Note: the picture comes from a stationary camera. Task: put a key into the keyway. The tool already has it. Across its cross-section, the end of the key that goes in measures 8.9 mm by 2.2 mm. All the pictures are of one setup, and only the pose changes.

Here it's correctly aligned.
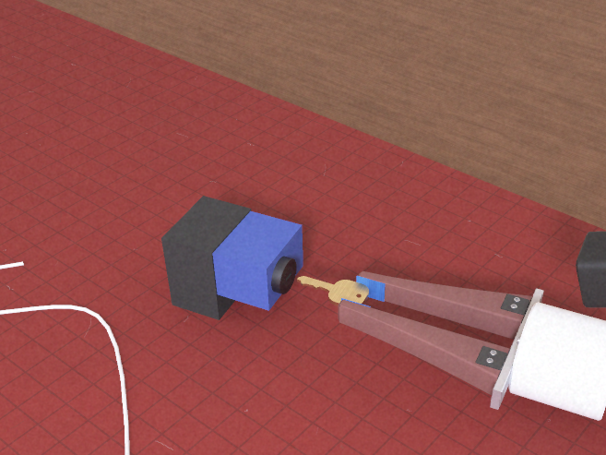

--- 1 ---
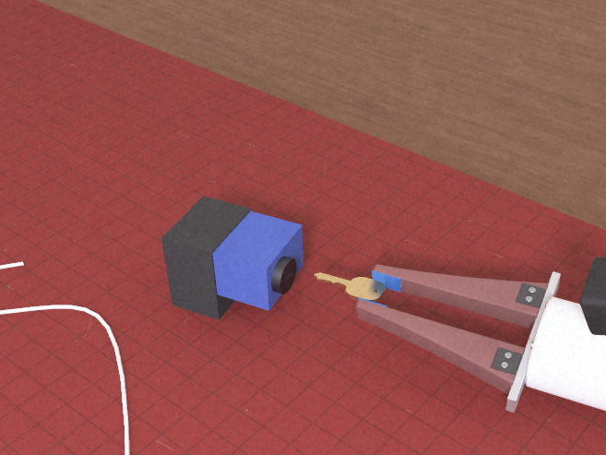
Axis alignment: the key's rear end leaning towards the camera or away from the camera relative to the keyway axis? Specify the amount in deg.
1° away
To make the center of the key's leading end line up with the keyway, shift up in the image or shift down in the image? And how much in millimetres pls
6.3 mm down
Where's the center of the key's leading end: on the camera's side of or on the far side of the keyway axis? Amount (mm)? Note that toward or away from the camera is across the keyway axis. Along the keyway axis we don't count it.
11.1 mm to the far side
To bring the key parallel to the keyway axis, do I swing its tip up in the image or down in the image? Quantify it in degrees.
1° up
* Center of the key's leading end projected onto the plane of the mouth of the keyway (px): (295,270)
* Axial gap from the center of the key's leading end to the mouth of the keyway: 15.8 mm

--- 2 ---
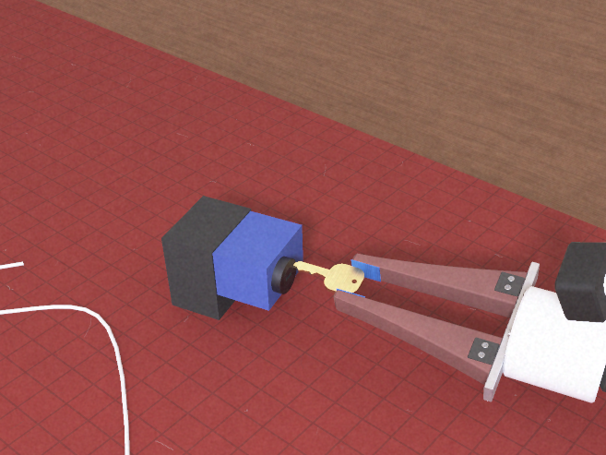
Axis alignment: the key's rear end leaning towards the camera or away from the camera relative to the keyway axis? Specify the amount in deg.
0°
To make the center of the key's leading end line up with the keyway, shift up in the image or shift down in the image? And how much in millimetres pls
9.5 mm down
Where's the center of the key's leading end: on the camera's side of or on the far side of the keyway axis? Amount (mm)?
3.1 mm to the far side
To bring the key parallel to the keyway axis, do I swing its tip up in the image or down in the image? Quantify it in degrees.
0°
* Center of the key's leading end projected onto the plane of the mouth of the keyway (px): (293,265)
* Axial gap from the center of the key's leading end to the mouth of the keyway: 0.5 mm

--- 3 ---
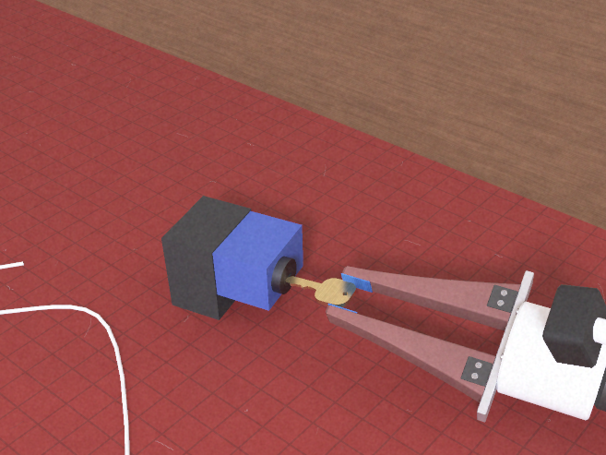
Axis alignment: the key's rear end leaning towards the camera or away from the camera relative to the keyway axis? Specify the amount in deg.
6° towards
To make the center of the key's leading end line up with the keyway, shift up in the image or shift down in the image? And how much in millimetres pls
2.7 mm up
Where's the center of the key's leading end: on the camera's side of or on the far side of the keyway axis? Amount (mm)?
2.9 mm to the camera's side
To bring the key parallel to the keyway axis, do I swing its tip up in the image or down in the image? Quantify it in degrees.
2° up
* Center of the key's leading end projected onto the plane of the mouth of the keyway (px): (286,279)
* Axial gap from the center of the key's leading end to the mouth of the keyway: 0.3 mm

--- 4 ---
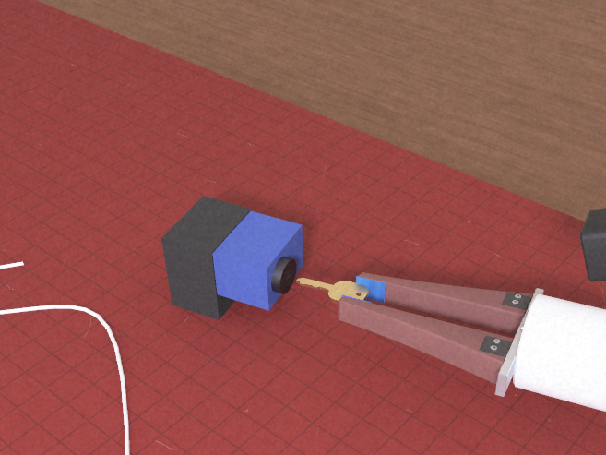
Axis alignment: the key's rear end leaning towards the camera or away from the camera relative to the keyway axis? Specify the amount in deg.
1° towards
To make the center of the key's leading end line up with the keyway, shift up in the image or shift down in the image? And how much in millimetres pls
1.2 mm up
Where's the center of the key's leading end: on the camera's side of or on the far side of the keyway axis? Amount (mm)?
4.0 mm to the camera's side
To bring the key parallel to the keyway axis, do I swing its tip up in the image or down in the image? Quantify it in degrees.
2° up
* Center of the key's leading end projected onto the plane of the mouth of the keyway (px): (286,277)
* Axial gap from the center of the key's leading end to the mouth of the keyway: 8.9 mm

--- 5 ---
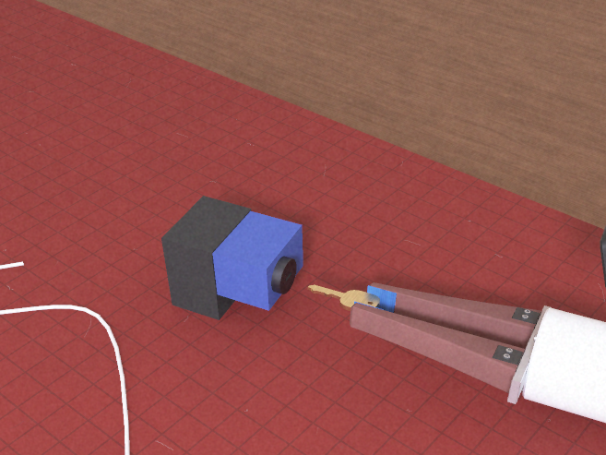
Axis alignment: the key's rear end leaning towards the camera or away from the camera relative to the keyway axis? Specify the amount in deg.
1° away
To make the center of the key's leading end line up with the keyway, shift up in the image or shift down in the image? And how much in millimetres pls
3.6 mm up
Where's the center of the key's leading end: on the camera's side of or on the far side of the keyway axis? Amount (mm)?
3.2 mm to the far side
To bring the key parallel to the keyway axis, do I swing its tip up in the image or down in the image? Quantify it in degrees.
1° up
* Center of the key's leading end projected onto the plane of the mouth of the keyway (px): (288,281)
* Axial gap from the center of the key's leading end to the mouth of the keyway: 16.5 mm

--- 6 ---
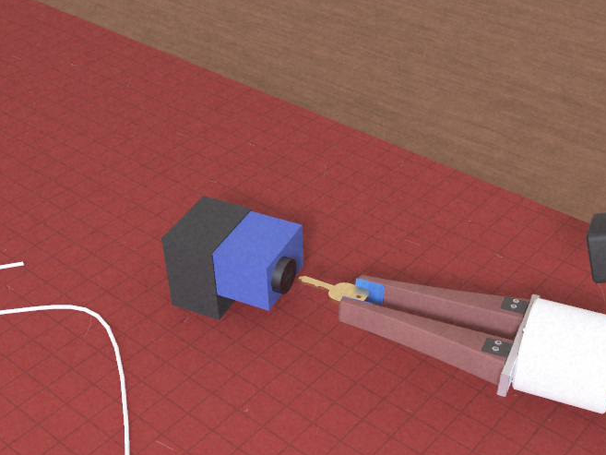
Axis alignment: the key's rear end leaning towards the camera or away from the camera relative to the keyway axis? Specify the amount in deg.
2° towards
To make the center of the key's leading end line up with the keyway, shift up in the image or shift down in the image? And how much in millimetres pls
0.8 mm down
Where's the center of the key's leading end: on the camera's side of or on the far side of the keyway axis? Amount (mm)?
1.1 mm to the far side
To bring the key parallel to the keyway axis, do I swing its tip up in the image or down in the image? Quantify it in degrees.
2° down
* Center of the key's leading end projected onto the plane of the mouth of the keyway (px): (289,275)
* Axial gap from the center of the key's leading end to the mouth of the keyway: 8.0 mm

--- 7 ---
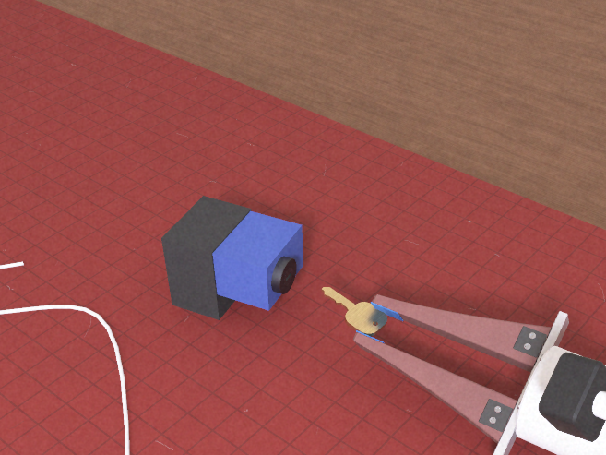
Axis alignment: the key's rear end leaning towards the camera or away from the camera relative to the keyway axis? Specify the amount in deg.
5° towards
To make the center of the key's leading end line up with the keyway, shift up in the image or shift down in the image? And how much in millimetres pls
1.6 mm up
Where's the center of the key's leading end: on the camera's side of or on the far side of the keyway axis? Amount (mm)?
0.2 mm to the camera's side
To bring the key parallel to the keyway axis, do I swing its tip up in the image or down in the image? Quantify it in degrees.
17° down
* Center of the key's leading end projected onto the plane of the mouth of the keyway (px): (287,278)
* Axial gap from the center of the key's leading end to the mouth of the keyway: 28.7 mm
